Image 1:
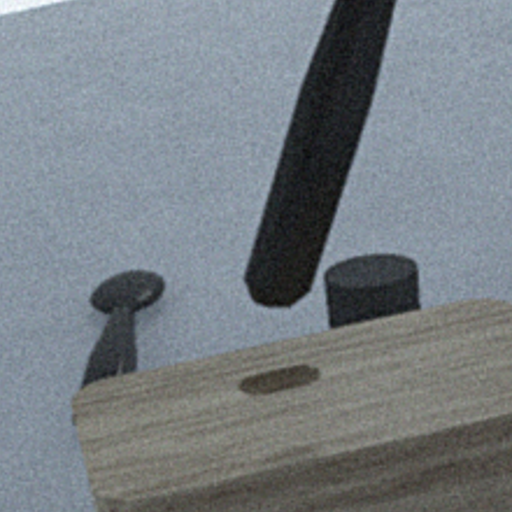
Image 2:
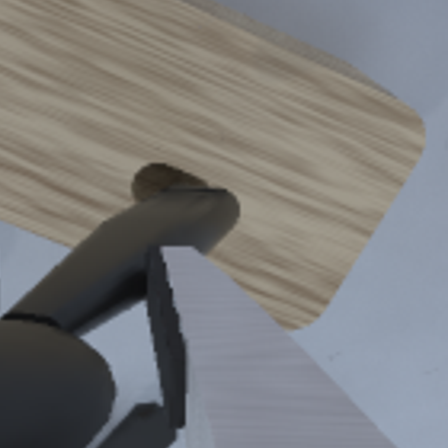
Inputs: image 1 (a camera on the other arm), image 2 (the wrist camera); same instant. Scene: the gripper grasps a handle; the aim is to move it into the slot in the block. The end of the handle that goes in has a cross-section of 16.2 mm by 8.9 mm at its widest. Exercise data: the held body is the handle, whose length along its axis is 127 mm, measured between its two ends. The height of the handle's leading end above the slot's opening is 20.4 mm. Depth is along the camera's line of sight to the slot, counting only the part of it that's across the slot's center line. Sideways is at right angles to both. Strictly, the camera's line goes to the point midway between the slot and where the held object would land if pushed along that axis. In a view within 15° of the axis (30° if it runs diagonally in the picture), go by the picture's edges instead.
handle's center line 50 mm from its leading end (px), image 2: x=130, y=258
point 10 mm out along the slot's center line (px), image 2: x=177, y=210
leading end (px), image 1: x=271, y=302
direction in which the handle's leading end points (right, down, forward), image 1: [-0.27, 0.86, 0.43]
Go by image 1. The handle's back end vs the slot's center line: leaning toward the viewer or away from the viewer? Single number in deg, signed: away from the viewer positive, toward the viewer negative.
2
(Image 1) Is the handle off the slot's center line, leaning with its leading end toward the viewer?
yes
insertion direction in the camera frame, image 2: [0.00, -0.36, 0.93]
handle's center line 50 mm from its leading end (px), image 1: x=348, y=57
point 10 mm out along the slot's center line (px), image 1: x=273, y=337
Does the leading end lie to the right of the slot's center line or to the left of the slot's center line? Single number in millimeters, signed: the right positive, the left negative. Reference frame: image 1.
0.5
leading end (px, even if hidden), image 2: x=201, y=205
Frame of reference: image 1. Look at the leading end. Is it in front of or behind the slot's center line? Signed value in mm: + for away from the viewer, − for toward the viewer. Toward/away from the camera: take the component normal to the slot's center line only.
-6.2
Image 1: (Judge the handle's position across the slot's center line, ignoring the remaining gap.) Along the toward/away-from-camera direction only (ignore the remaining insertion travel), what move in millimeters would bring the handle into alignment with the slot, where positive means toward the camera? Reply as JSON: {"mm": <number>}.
{"mm": -6.2}
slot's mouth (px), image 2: x=172, y=193
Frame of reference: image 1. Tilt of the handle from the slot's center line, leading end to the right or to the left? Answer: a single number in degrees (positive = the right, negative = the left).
-24
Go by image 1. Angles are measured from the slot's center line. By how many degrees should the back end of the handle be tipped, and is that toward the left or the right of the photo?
24°, toward the left.
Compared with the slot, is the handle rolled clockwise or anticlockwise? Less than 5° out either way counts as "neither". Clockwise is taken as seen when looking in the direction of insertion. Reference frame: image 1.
anticlockwise
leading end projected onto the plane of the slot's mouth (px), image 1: x=283, y=391
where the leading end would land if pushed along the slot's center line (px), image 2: x=187, y=170
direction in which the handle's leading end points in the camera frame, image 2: [0.35, -0.13, 0.93]
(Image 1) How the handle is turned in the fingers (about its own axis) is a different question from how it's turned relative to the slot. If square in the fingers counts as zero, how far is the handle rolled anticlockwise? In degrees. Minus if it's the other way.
-2
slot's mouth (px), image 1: x=279, y=379
